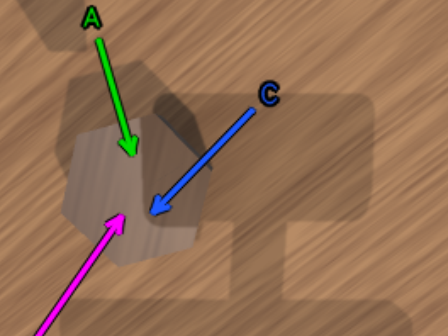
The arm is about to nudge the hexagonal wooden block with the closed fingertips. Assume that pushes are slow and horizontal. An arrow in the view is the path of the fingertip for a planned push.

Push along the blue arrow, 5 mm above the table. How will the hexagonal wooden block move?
It slides, and turns clockwise by about 45° (seen from above).
